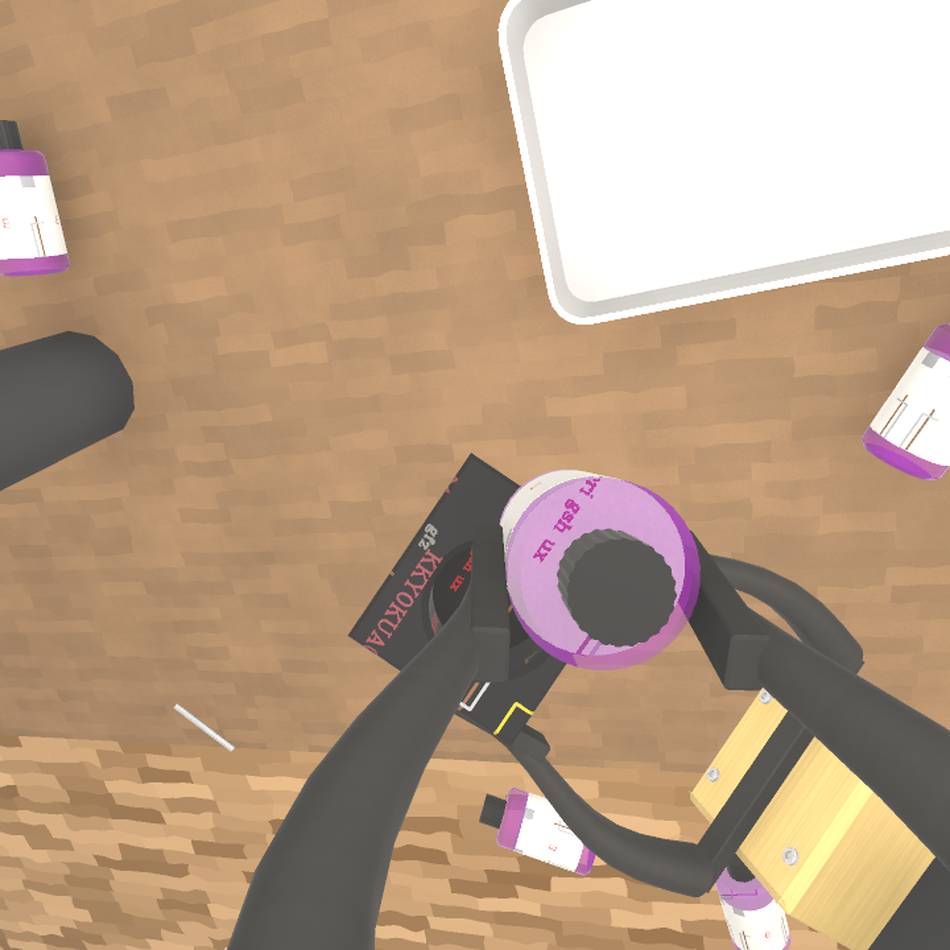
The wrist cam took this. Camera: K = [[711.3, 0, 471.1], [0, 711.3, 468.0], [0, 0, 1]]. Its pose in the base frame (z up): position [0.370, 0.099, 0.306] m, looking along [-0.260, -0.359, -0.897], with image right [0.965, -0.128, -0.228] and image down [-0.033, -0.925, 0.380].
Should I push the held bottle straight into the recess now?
Not yet. Move the held bottle 15.3 mm left and 22.6 mm down in the image. Then slide it straight in.

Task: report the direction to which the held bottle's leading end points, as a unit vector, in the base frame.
[-0.25, -0.33, -0.91]

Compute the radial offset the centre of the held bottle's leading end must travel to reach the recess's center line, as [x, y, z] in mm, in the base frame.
[-15.5, -19.0, 12.0]

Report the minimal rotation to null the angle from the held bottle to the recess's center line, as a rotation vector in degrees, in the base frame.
[-1, 1, 0]

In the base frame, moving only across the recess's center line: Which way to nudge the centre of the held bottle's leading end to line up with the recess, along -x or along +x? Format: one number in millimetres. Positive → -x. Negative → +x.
+15.5

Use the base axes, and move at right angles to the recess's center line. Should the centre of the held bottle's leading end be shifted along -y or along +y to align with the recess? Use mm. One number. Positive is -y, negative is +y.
+19.0
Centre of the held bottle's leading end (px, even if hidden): (564, 535)
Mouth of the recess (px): (494, 609)
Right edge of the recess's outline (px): (559, 609)
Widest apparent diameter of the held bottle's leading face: 116 px
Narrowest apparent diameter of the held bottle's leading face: 115 px
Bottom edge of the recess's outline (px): (494, 674)
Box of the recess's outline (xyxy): [428, 544, 559, 674]
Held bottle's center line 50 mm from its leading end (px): (603, 574)
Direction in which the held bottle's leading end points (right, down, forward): [0.01, -0.03, 1.00]

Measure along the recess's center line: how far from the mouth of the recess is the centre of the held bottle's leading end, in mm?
Hard to tell when looking along the axis: probably 14 to 35 mm. A look from the side would help.
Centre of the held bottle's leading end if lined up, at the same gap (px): (498, 633)
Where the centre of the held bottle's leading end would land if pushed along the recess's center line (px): (550, 525)
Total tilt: 1°
